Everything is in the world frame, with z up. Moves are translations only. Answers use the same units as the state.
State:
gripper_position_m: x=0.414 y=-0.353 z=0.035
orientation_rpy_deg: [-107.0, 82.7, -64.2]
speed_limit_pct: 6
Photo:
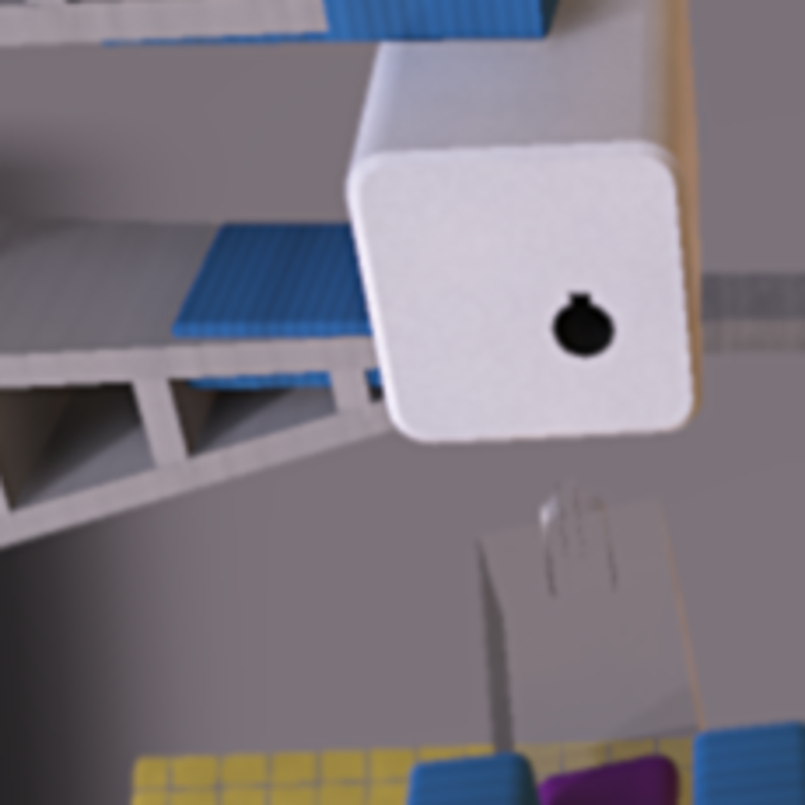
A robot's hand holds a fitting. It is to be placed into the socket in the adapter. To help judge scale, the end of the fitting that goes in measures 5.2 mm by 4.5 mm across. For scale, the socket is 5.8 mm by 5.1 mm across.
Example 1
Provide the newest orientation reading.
[-107.0, 82.7, -64.2]

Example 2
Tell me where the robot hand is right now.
x=0.414 y=-0.353 z=0.035

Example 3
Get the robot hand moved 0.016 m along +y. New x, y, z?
x=0.414 y=-0.337 z=0.035
